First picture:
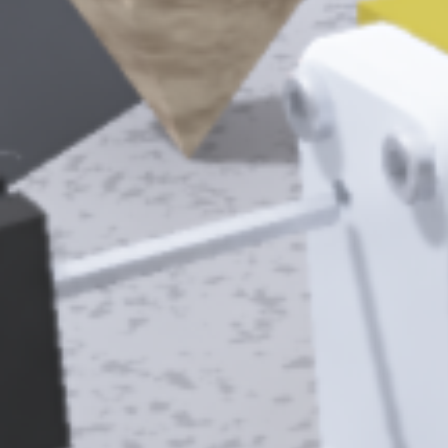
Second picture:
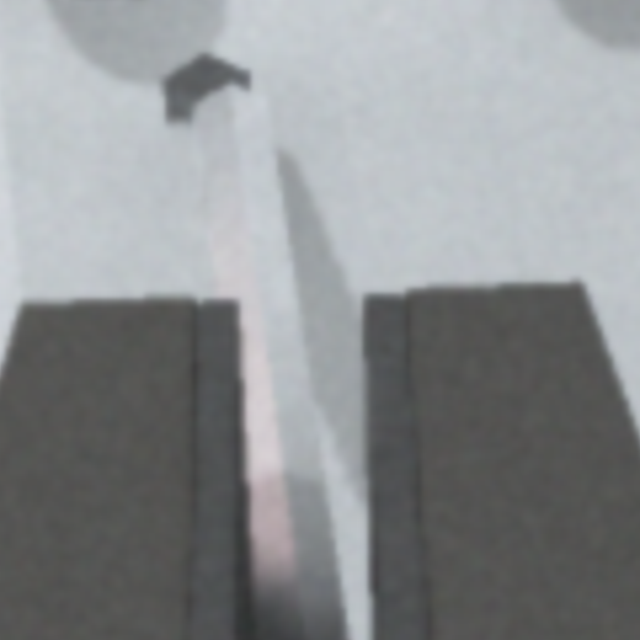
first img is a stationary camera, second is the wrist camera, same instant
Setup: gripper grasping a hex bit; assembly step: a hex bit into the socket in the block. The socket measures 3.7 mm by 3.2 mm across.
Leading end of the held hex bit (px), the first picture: (333, 207)
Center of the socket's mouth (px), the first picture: (341, 198)
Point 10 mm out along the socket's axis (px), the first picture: (238, 226)
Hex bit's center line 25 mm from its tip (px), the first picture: (68, 279)
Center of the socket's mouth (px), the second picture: (207, 98)
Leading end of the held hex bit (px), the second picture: (231, 119)
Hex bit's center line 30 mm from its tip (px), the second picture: (296, 601)
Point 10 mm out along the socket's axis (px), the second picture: (224, 233)
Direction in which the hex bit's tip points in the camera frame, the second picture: [-0.06, -0.63, 0.77]
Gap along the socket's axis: 1 mm
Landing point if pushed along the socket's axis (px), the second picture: (229, 103)
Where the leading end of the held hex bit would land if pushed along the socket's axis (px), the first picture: (346, 203)
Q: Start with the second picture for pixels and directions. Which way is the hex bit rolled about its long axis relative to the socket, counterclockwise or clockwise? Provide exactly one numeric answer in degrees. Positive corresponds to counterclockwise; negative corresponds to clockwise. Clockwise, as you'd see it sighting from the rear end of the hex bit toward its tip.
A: 0
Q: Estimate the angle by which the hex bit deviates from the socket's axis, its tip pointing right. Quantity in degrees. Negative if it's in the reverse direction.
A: 0
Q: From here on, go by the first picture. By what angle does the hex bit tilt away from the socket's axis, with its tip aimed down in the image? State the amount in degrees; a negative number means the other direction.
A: 0
